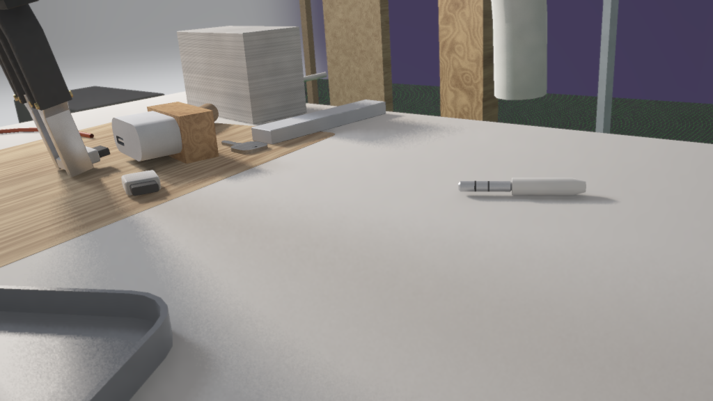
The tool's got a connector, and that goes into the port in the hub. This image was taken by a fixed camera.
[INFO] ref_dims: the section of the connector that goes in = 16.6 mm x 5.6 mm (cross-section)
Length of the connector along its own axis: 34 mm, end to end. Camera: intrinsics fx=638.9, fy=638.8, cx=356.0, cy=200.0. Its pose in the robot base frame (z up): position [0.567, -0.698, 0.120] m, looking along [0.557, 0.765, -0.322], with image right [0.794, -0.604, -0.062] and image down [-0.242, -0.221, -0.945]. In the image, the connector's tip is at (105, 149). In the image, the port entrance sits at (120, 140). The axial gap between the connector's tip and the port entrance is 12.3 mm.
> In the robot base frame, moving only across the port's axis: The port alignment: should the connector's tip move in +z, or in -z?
+z
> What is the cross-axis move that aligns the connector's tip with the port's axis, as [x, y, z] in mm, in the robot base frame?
[0.0, 0.1, 4.6]
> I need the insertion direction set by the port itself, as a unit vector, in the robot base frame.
[1.00, 0.00, 0.00]
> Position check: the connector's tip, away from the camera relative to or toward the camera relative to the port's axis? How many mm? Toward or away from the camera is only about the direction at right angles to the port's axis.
Hard to tell from this view: somewhere between 9.0 mm toward and 3.0 mm away. I'd look again from closer, or from another side.
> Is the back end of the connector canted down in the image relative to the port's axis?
Yes
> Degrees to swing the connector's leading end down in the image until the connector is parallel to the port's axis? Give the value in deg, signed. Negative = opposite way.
+7
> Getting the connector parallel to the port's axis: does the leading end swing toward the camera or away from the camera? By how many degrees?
Toward, 5 degrees
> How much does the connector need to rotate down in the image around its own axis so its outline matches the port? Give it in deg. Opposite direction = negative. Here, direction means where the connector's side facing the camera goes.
0
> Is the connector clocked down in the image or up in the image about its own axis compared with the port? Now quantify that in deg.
0 degrees
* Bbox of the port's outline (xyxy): [115, 135, 124, 146]
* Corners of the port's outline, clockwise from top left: (115, 135), (123, 138), (124, 146), (117, 143)
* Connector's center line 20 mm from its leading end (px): (79, 158)
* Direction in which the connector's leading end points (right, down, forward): [0.71, -0.36, 0.60]
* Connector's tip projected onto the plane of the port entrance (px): (121, 146)
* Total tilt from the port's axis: 9 degrees
